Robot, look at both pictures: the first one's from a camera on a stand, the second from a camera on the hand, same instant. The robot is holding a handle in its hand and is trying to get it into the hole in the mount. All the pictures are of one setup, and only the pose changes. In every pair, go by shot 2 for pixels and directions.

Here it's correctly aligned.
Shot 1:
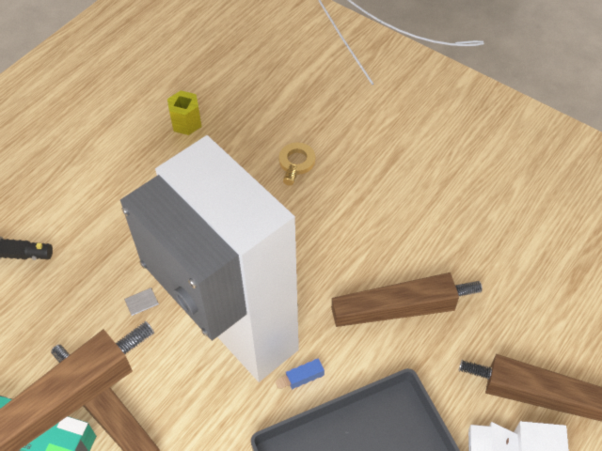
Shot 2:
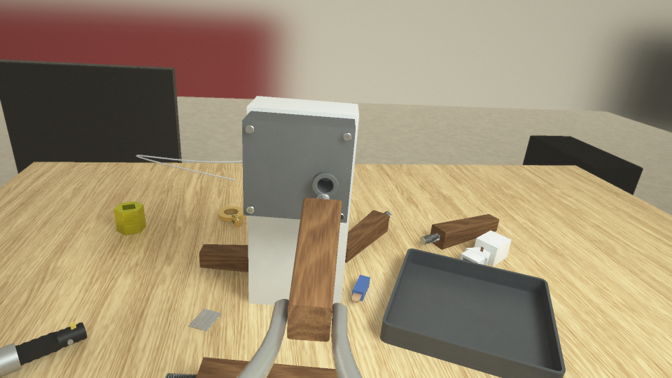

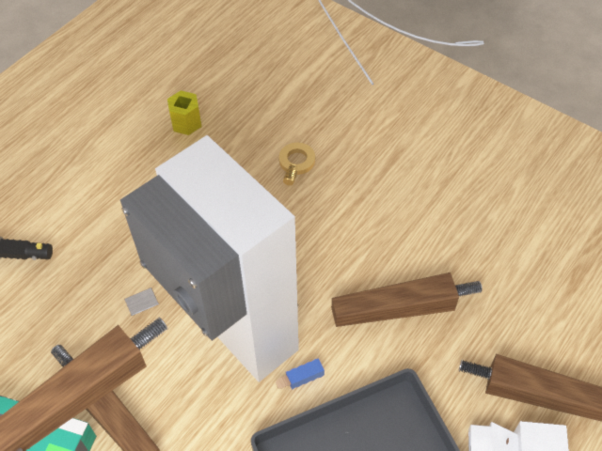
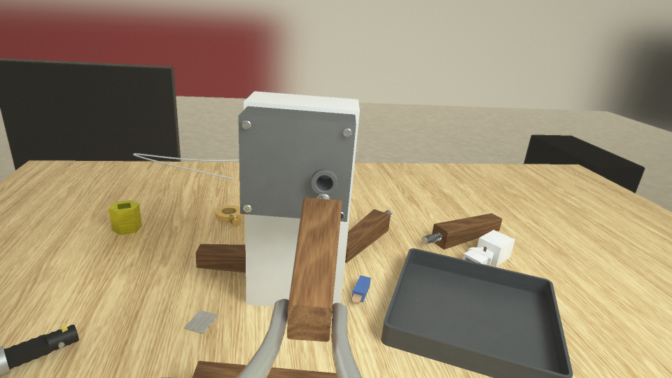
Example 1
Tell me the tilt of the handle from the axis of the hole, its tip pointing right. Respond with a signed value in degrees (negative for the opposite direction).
0
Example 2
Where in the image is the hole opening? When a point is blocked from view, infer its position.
(324, 183)
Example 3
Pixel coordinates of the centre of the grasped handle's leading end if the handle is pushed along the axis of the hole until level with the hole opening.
(324, 191)

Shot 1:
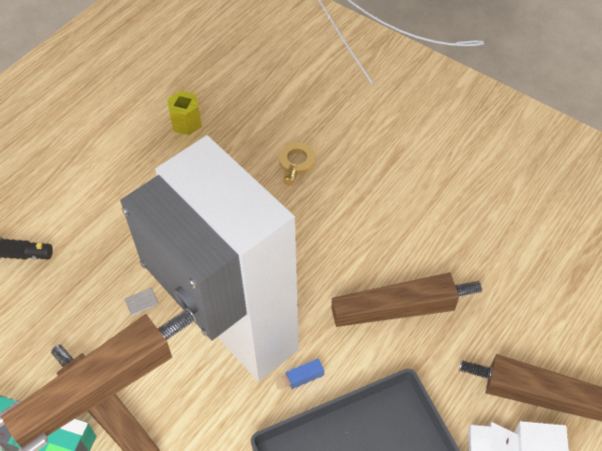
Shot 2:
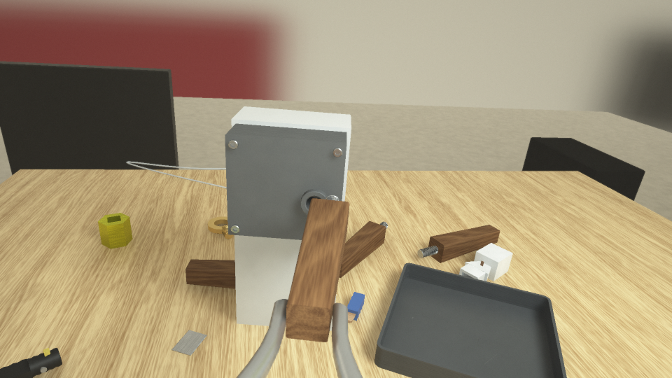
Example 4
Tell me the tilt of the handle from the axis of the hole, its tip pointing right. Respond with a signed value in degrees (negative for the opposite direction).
+3
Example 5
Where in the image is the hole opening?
(314, 204)
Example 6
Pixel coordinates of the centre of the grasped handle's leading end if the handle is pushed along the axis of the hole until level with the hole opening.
(332, 200)

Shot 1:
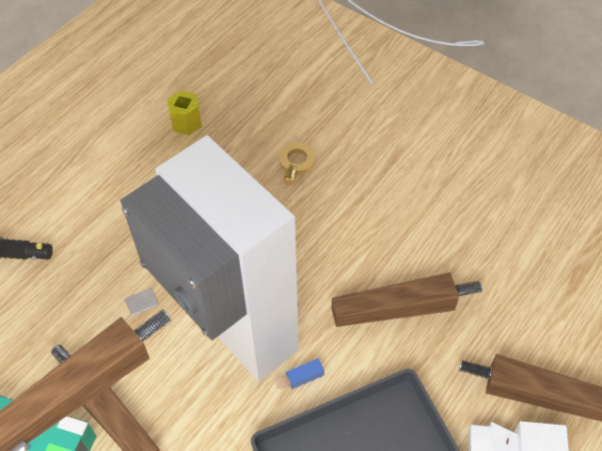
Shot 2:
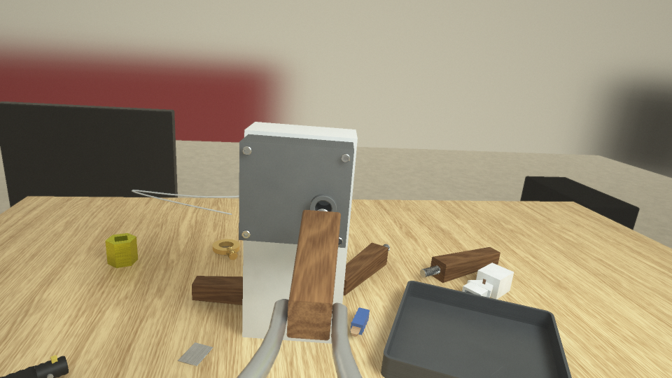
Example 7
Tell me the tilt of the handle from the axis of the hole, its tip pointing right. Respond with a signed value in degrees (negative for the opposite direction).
0
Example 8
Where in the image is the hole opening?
(323, 208)
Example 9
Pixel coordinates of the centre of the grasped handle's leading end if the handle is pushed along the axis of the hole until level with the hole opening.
(323, 209)

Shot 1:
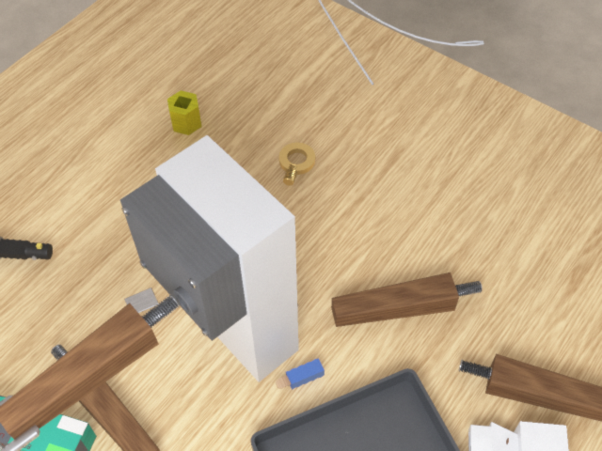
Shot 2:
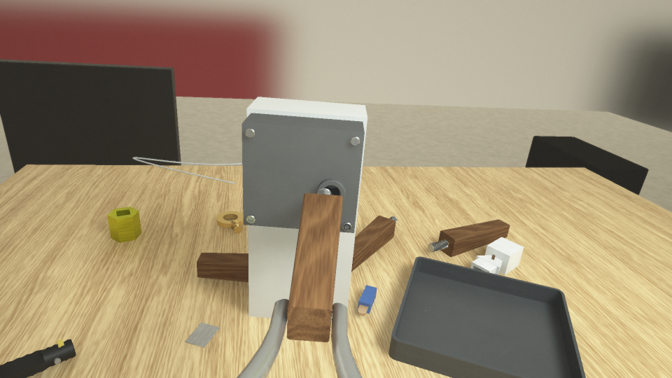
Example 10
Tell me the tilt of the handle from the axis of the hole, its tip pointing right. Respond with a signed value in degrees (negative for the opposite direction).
0
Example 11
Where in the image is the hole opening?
(331, 193)
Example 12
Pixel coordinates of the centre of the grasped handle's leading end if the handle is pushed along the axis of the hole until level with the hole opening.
(324, 193)

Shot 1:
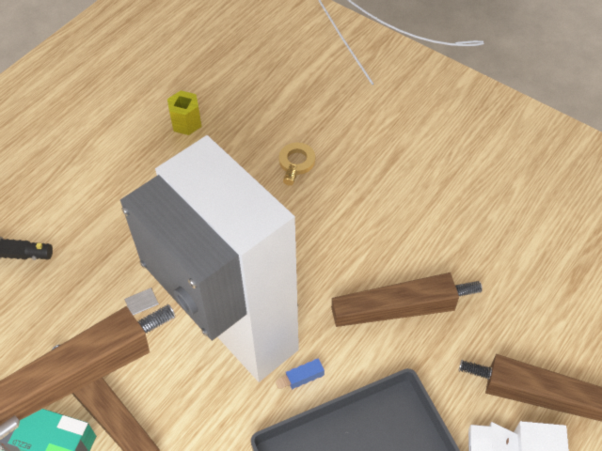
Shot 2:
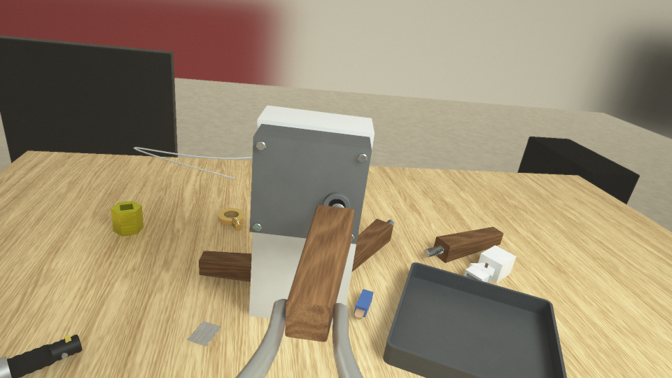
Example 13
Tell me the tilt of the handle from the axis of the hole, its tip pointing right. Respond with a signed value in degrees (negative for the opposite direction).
+5
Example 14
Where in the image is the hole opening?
(336, 207)
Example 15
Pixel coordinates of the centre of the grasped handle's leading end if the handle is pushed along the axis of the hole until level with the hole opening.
(338, 204)
